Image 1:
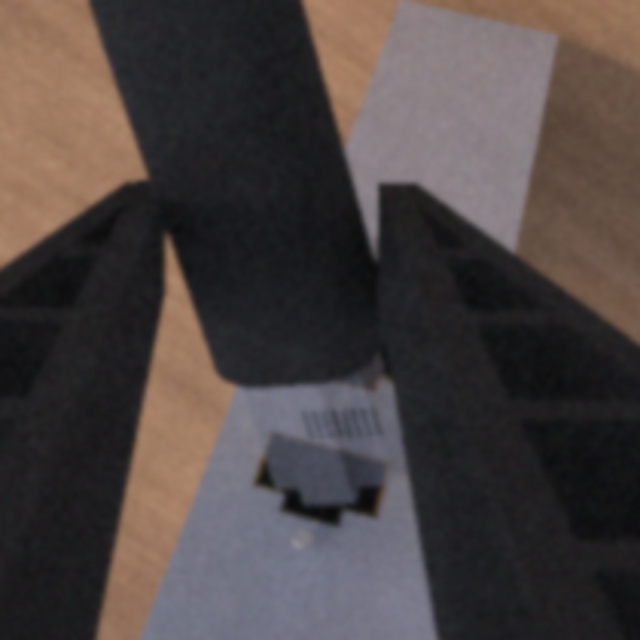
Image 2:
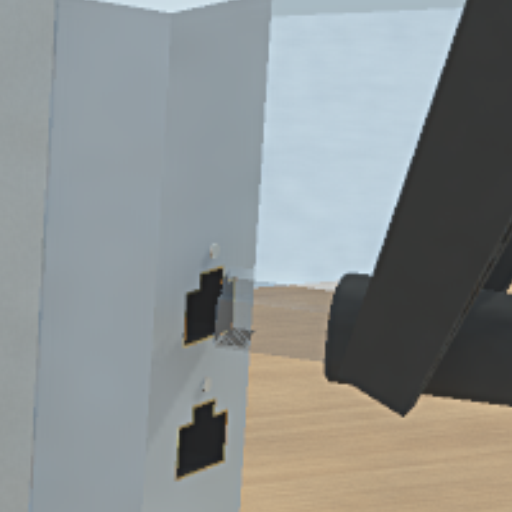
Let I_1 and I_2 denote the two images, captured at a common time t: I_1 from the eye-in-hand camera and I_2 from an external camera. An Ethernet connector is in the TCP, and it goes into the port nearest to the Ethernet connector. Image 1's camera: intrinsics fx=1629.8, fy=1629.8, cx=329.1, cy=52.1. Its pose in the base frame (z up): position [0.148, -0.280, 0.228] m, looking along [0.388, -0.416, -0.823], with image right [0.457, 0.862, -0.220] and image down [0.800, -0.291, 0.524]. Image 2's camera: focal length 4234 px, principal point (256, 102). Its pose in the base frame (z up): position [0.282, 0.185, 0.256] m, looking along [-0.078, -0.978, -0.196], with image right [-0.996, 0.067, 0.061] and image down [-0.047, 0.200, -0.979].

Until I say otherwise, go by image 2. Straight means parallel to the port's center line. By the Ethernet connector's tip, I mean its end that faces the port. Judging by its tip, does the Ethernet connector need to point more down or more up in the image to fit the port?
up
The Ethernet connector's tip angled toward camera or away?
toward
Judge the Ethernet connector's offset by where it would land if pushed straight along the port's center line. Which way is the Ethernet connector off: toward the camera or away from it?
Toward the camera, 1.9 mm.
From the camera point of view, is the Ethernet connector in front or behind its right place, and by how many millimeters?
In front, 1.9 mm
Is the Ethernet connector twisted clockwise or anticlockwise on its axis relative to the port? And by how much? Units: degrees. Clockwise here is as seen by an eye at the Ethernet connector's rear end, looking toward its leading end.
2° anticlockwise
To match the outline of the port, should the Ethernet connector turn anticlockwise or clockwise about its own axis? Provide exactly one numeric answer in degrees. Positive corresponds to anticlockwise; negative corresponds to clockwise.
-2
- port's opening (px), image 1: (322, 474)
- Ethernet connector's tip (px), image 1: (341, 464)
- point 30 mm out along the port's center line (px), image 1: (364, 243)
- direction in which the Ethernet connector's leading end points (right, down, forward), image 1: [0.24, 0.86, 0.45]
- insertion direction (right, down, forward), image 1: [-0.13, 0.82, 0.56]
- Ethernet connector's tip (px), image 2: (222, 311)
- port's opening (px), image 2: (209, 312)
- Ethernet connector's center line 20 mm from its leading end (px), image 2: (372, 331)
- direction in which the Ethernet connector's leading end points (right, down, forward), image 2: [-0.98, -0.12, 0.14]
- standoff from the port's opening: 3.1 mm
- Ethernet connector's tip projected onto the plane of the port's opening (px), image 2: (203, 307)
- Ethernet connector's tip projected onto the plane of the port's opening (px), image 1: (337, 486)
